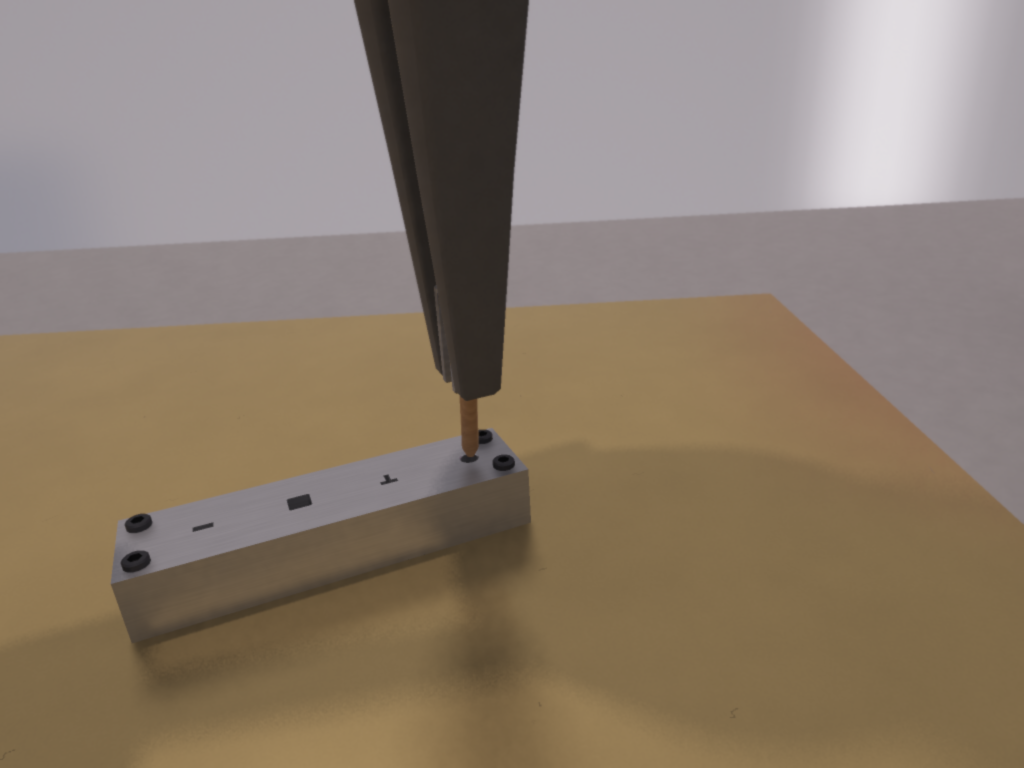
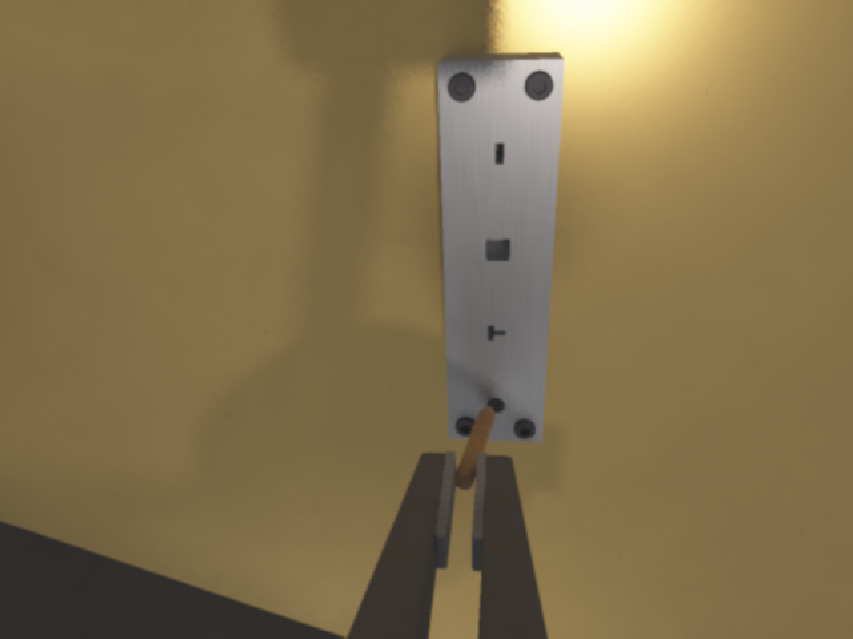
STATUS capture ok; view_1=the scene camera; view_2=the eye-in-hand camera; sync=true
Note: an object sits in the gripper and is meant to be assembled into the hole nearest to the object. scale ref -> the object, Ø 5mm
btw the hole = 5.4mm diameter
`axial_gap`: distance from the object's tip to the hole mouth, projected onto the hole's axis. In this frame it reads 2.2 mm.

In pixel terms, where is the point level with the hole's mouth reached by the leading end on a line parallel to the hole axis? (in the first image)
(471, 460)
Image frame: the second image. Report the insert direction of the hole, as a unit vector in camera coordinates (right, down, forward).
[0.11, -0.45, 0.88]
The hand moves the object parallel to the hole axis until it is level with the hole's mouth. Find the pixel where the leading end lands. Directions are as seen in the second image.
(489, 405)
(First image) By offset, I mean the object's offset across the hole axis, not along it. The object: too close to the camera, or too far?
Too close
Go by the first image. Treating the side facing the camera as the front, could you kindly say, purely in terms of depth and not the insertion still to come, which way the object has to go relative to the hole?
Toward the back
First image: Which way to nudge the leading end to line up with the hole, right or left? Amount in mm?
0.5 mm left
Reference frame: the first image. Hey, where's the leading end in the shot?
(470, 454)
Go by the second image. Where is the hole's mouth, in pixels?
(495, 405)
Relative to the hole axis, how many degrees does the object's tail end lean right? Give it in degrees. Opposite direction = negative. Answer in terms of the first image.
2
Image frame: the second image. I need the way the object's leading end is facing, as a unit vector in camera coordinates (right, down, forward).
[0.29, -0.43, 0.86]
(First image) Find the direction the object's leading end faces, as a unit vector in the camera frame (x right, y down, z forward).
[-0.01, 0.83, 0.56]
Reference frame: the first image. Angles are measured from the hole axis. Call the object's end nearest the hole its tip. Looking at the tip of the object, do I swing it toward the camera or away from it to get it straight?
Toward
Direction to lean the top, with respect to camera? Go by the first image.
Away from the camera.
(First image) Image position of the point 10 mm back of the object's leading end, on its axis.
(469, 428)
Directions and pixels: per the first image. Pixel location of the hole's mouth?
(469, 457)
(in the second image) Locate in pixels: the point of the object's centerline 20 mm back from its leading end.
(473, 452)
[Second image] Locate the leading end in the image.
(489, 409)
